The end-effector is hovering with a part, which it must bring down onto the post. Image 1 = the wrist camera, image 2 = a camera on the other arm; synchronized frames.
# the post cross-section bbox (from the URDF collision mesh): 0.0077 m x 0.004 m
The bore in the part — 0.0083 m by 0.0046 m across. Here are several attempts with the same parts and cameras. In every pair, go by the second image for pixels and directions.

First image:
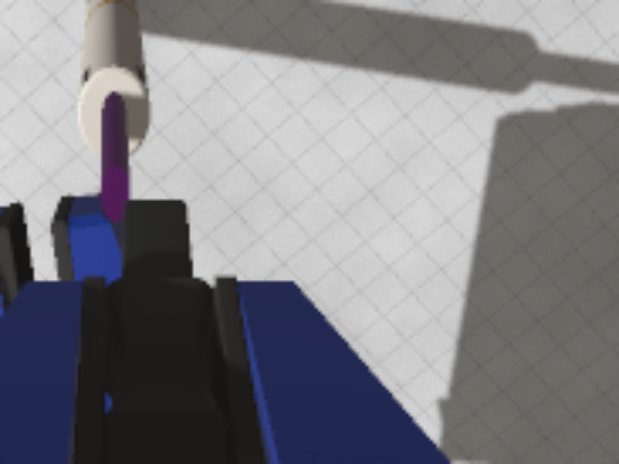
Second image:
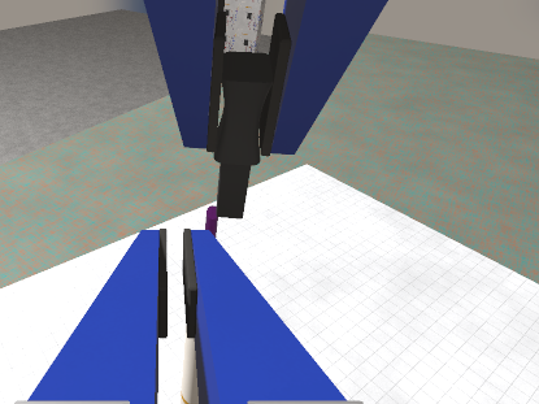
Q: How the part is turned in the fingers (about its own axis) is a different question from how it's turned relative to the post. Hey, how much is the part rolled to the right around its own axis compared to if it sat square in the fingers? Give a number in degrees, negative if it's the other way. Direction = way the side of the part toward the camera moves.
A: 0
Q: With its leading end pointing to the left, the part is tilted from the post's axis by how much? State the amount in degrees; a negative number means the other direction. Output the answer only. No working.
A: 0
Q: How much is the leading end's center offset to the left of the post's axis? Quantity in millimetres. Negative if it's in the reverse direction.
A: -5.1
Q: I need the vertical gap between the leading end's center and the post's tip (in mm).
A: 6.3

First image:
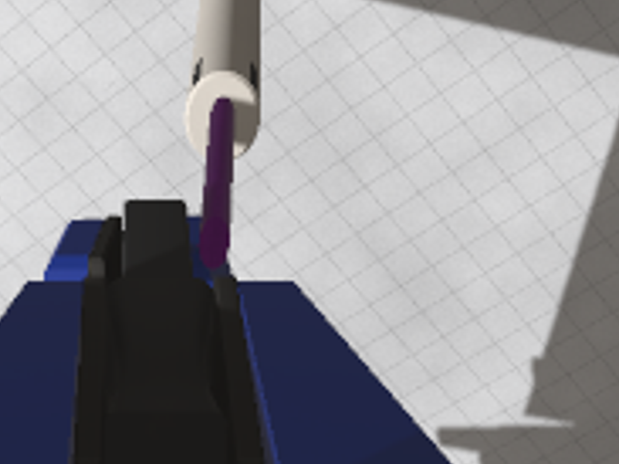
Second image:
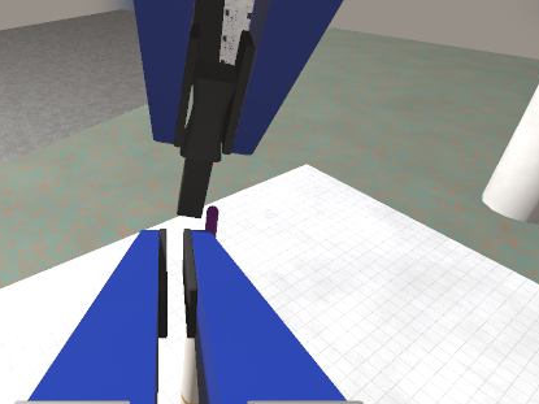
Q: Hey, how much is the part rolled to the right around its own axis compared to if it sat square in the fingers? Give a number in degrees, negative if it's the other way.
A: 0
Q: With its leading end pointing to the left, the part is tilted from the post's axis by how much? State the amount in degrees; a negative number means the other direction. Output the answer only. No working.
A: 6
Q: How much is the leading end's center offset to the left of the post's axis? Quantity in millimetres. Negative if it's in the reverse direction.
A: 7.7
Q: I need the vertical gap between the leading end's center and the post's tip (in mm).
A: 1.1

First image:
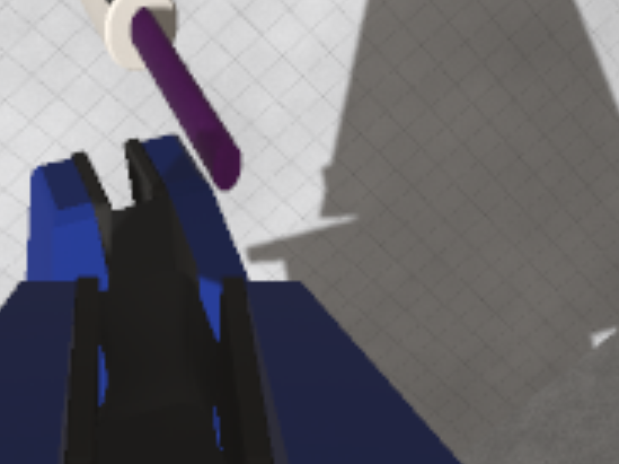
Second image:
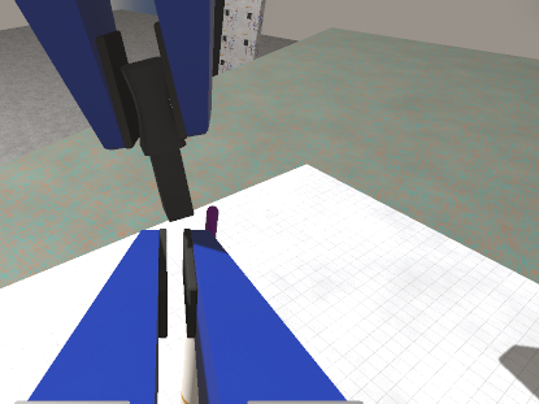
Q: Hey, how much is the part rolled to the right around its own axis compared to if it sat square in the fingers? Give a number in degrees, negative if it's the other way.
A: 20
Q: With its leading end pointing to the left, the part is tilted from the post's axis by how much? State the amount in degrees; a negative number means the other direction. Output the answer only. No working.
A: -15
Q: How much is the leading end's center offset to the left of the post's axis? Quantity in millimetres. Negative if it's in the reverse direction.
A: 11.0
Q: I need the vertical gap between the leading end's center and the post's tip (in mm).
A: 4.0

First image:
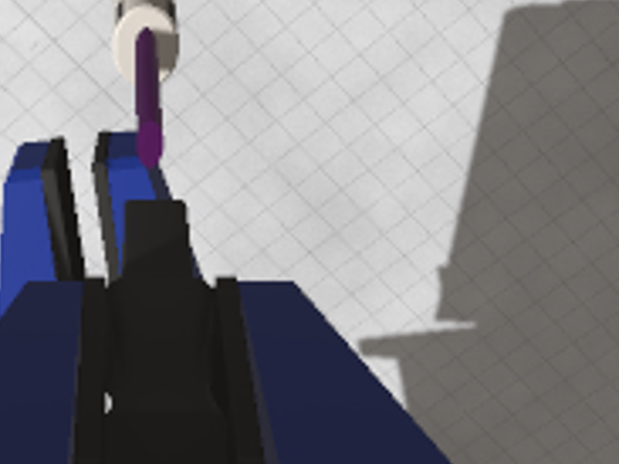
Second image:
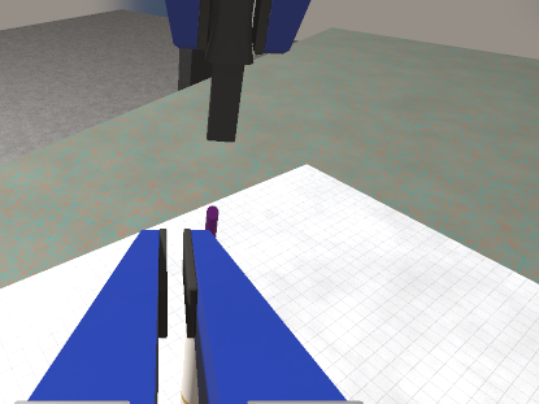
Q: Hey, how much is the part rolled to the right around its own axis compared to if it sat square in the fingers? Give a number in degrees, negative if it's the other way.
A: 0
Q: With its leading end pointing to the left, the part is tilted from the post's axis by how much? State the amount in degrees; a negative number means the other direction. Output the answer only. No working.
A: 0
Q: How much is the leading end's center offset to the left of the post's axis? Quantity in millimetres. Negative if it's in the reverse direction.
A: 0.0
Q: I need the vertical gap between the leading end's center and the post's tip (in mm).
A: 28.6

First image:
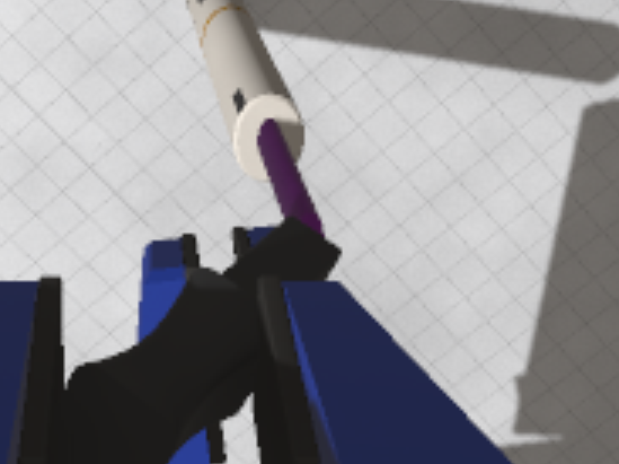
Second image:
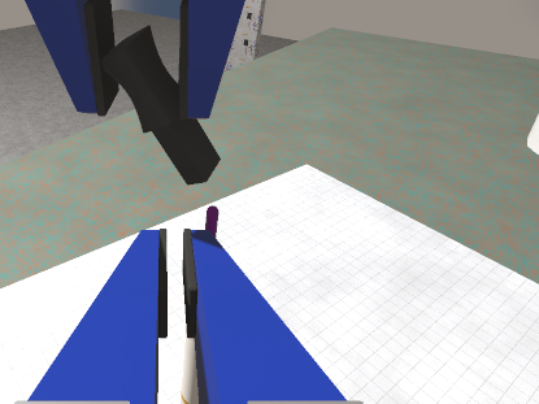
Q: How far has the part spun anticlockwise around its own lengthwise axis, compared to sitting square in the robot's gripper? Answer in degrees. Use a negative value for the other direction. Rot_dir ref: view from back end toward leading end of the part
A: -24
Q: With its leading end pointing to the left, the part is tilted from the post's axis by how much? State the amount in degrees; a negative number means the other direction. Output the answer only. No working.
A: -33
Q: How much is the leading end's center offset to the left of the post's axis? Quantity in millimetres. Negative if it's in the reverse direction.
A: 3.9
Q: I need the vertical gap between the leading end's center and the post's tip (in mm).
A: 13.5
